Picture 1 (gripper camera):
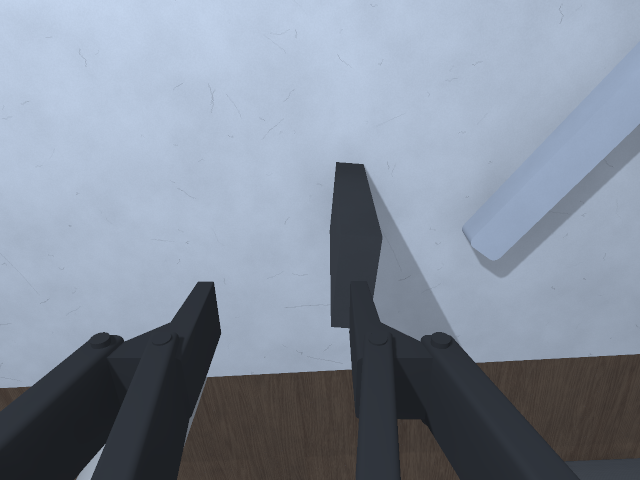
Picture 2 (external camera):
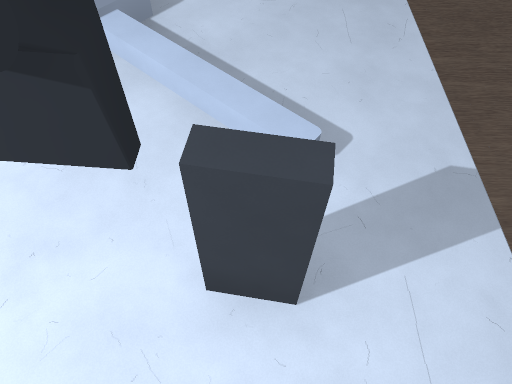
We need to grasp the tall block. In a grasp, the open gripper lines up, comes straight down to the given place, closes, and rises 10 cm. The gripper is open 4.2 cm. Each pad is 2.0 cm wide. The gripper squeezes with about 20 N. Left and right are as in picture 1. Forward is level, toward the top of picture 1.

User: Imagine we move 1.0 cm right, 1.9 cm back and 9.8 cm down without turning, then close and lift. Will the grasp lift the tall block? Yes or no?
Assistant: No

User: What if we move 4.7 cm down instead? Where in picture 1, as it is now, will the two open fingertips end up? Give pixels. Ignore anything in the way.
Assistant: [243, 242] and [344, 241]

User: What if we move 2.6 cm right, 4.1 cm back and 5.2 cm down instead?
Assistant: [307, 315] and [397, 314]

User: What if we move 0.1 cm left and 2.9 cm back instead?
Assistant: [223, 377] and [344, 377]
